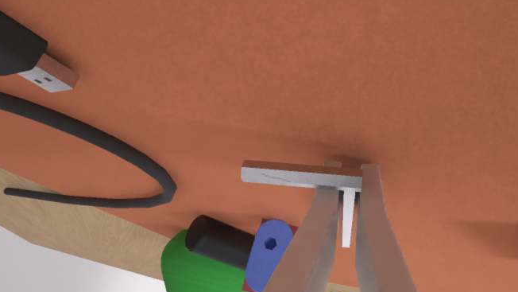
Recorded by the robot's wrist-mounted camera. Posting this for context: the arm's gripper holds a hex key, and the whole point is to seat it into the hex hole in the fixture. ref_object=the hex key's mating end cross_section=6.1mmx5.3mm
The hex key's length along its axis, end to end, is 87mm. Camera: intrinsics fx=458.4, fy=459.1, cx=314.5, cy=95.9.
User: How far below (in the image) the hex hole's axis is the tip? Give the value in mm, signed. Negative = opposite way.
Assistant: 5

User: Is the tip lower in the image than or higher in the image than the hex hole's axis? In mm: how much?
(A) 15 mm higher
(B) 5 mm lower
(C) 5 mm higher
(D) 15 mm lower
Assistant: B

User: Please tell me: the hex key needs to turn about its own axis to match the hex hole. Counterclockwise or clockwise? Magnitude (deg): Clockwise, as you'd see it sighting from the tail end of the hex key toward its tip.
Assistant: 8 degrees clockwise

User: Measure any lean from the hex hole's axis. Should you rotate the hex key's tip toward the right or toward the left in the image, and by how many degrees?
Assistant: Toward the left, 3°

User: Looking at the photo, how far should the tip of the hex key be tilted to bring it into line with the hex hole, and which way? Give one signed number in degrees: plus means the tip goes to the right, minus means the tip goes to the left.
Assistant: -3°

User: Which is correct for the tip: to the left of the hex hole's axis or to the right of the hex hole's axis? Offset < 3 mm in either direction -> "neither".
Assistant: right

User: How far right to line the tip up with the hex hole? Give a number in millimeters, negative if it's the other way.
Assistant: -35

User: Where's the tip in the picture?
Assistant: (346, 240)

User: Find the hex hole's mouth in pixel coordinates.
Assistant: (270, 243)

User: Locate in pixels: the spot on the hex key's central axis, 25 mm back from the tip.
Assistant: (347, 228)

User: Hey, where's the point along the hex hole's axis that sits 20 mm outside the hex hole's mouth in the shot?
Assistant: (266, 235)

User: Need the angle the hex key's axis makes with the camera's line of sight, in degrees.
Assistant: 11

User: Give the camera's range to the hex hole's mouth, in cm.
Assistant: 23.9 cm

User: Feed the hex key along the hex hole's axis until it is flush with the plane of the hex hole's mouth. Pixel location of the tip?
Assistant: (342, 253)
